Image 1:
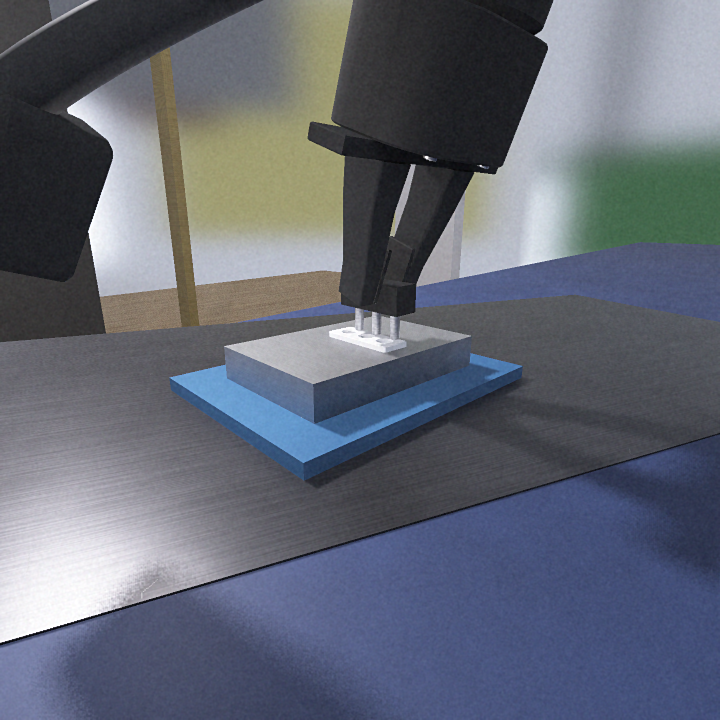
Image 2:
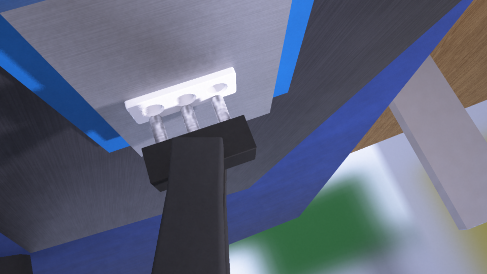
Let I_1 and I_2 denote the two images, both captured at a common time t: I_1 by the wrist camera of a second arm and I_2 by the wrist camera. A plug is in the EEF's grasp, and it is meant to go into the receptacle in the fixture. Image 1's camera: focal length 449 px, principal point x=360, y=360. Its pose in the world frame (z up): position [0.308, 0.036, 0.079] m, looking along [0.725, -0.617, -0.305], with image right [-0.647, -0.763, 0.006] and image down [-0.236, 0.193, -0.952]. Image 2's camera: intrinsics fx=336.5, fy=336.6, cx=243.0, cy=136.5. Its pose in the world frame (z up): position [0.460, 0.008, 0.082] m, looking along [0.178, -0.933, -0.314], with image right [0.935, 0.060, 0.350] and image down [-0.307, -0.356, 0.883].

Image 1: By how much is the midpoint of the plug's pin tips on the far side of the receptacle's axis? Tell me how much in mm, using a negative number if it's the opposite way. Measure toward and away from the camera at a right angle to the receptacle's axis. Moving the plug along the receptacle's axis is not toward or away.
3.9
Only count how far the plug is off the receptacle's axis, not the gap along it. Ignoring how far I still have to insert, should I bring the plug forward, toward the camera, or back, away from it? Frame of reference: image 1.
I should bring it forward.
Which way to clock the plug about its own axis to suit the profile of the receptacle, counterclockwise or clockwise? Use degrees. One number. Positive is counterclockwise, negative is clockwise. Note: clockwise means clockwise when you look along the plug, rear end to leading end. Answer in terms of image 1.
0
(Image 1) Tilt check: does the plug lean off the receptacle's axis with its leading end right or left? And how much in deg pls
Right, 1 degree
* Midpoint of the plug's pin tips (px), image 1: x=376, y=333
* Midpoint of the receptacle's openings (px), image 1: x=366, y=335
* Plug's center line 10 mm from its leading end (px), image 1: x=376, y=313
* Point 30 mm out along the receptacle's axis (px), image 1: x=366, y=272
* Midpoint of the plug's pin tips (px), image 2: x=186, y=108
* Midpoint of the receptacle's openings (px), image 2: x=185, y=100
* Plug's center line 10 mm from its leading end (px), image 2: x=194, y=131
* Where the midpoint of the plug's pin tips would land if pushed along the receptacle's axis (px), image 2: x=186, y=107
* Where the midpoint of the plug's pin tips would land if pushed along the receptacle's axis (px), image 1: x=376, y=334
